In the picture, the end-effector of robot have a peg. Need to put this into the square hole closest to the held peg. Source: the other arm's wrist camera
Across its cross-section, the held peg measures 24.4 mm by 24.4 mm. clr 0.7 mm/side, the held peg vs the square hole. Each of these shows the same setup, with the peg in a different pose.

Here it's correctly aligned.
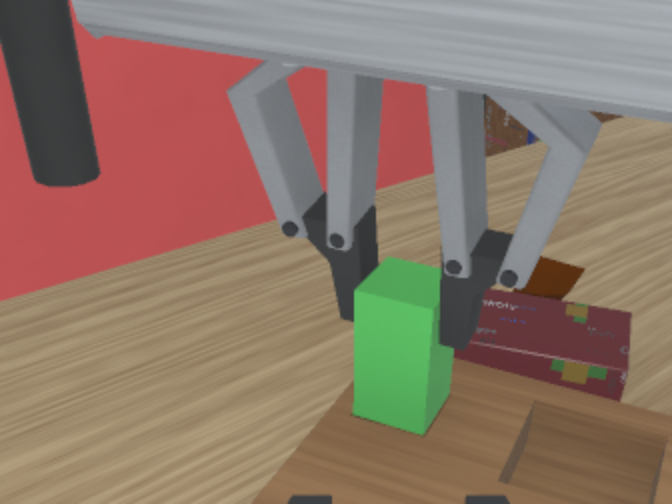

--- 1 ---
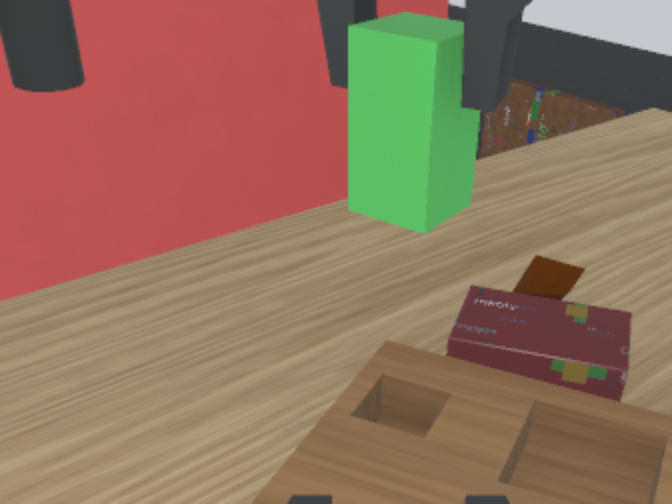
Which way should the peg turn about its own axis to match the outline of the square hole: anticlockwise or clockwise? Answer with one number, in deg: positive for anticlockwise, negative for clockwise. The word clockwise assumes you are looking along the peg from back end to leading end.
+11
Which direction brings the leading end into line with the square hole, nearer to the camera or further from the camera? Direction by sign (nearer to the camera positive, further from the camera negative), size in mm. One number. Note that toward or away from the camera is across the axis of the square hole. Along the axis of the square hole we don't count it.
-2.2
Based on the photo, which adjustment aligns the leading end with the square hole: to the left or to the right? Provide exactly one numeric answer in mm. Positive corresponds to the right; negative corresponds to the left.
+0.9

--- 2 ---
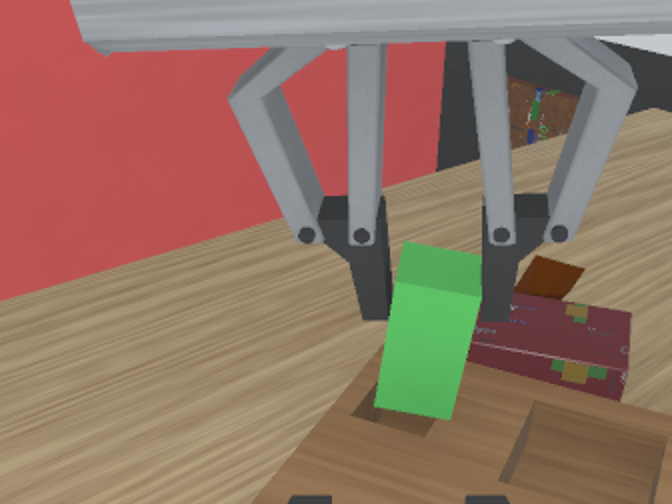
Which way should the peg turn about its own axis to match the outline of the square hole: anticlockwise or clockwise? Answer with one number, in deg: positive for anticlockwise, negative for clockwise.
-17
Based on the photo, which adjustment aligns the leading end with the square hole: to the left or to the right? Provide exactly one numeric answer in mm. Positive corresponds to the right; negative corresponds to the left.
-3.9

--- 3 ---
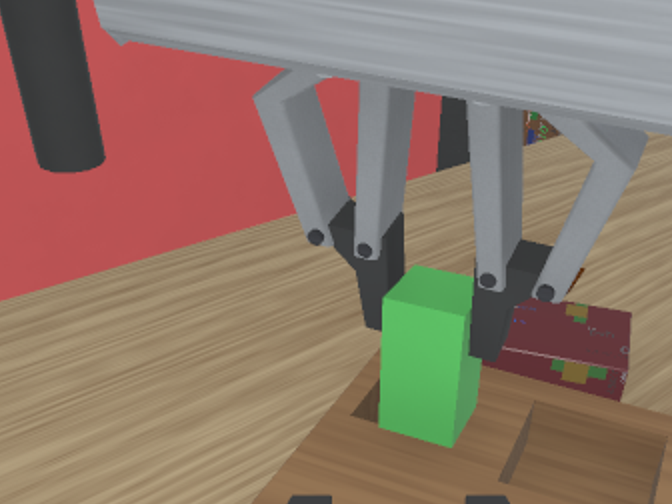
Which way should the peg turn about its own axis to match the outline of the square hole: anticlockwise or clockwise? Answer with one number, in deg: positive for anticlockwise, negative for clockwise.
0
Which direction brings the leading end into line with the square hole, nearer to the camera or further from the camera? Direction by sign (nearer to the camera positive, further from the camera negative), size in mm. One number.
-7.3
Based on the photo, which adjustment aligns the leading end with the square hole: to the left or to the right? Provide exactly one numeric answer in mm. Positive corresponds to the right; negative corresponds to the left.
-8.8

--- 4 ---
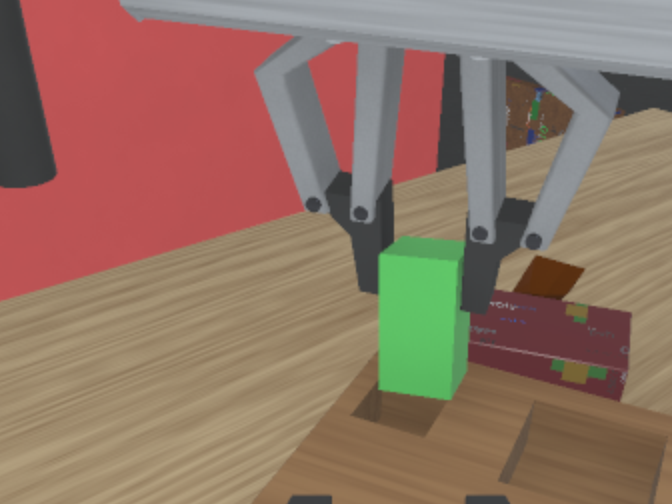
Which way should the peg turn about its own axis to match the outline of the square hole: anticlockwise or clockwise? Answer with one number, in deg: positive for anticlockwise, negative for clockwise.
-6
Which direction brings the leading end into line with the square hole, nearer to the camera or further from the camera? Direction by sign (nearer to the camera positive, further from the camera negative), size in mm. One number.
+9.8
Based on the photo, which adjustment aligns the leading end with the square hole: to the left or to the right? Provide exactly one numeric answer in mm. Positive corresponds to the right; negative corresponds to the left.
-6.6

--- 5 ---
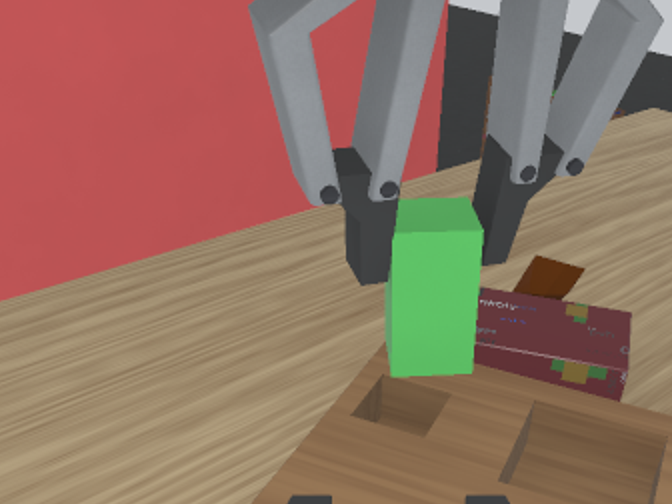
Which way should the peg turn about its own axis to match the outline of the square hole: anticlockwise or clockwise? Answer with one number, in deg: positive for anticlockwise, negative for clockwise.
-28
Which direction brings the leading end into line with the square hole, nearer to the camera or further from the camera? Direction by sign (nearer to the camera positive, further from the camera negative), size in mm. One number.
-2.1
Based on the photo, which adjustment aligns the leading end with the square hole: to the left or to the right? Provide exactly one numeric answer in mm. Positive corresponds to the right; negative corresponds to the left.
-6.7

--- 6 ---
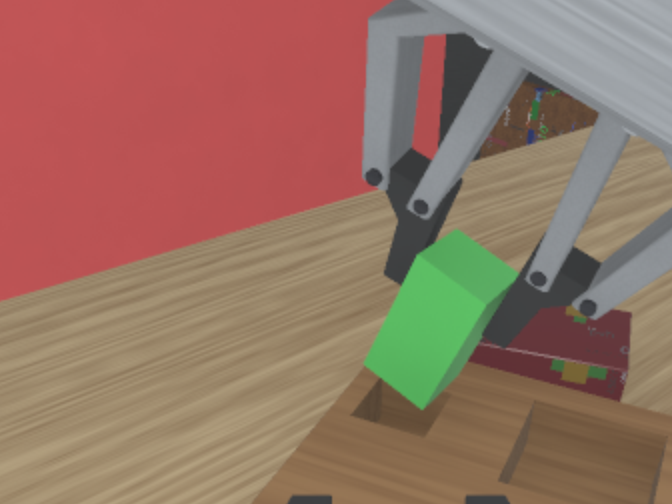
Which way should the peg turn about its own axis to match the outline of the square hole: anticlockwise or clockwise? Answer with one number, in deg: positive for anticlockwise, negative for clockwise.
+9
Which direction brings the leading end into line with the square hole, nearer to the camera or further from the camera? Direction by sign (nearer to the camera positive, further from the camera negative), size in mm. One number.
+5.9
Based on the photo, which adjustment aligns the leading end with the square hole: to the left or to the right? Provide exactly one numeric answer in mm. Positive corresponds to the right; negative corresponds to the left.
-2.3

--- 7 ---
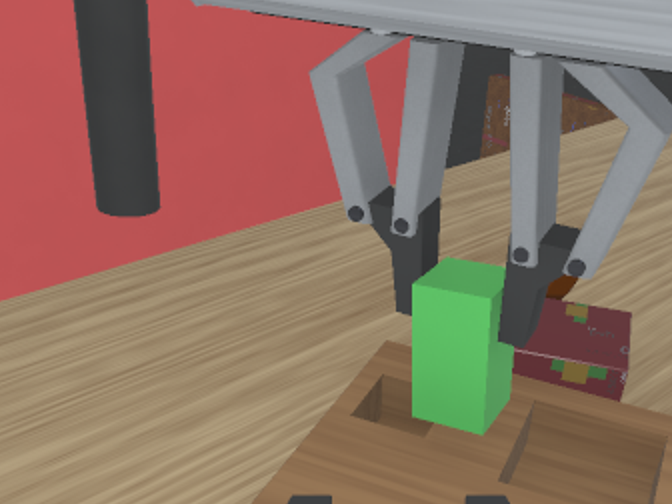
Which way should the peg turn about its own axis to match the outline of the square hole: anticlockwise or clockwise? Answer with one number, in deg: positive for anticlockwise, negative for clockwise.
+4
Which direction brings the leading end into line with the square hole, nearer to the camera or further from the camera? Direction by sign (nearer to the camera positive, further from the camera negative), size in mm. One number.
-1.6
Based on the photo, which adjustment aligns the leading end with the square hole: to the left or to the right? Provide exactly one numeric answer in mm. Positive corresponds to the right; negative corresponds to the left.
-19.6
